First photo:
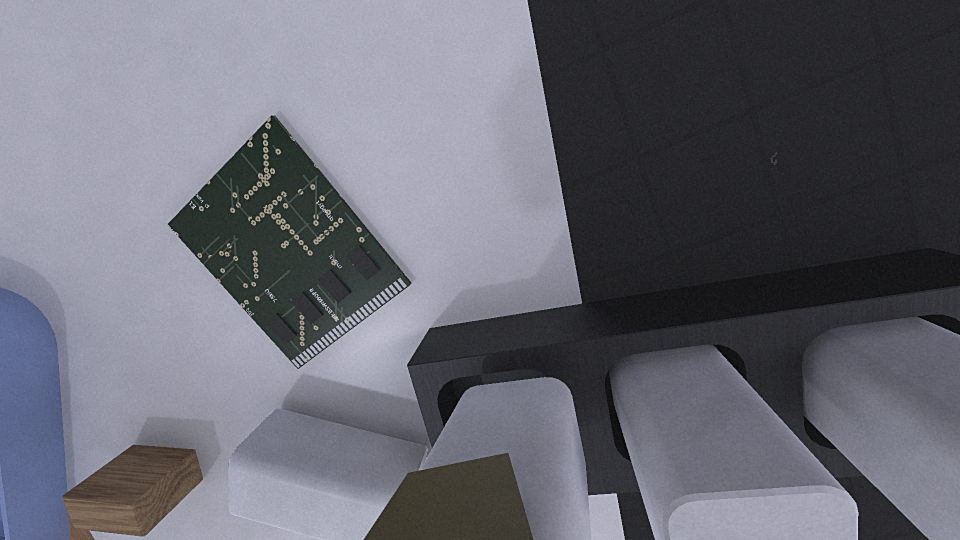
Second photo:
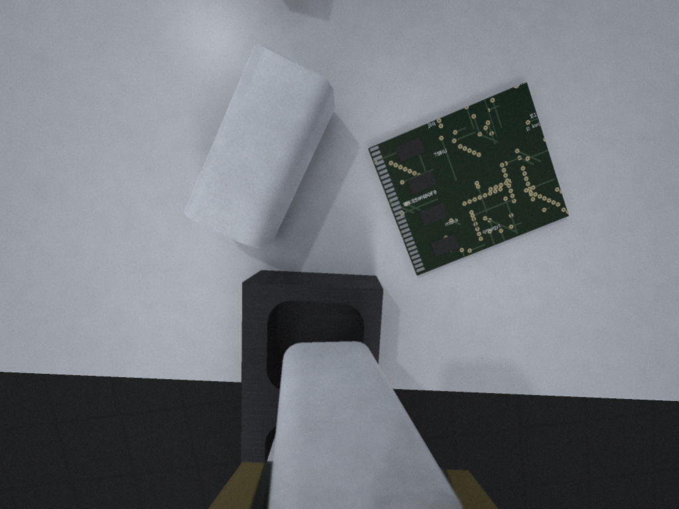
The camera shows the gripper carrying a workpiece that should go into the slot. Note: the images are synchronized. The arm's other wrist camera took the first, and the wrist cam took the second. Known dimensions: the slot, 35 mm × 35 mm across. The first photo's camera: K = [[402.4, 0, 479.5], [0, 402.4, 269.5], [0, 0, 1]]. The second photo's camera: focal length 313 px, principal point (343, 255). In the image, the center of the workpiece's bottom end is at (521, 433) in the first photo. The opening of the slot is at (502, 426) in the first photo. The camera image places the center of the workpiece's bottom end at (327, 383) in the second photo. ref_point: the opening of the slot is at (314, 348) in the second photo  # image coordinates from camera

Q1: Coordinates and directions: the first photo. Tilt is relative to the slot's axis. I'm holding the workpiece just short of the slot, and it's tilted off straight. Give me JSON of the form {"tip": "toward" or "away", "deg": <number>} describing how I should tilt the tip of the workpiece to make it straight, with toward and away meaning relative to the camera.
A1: {"tip": "toward", "deg": 8}

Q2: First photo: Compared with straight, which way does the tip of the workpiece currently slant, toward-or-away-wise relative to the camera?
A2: Away from the camera

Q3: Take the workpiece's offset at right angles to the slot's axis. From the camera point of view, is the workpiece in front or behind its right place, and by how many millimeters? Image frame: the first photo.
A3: In front, 7.1 mm

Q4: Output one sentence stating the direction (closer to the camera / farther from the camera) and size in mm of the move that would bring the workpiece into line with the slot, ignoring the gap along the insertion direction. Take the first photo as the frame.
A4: Move it 7.1 mm farther from the camera.

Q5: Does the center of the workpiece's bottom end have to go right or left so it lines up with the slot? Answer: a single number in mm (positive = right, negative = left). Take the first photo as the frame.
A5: -5.3

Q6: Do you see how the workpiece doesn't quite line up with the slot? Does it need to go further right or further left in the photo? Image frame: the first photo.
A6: It needs to go further left.

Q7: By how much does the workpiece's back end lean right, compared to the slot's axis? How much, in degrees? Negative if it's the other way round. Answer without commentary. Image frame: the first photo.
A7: -5

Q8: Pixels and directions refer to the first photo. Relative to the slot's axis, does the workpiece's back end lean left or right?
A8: left
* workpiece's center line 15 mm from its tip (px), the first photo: (514, 469)
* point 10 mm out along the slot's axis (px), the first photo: (499, 451)
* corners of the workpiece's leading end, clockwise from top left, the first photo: (459, 389), (565, 376), (586, 479), (482, 486)
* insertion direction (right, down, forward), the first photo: [0.14, -0.28, 0.95]
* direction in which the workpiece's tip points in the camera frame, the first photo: [0.21, -0.14, 0.97]
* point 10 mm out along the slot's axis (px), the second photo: (312, 361)
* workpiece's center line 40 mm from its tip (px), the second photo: (346, 479)
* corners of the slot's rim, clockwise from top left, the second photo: (267, 299), (365, 304), (360, 395), (266, 391)
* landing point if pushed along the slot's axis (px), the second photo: (328, 367)
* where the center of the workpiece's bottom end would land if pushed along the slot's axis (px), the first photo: (523, 408)
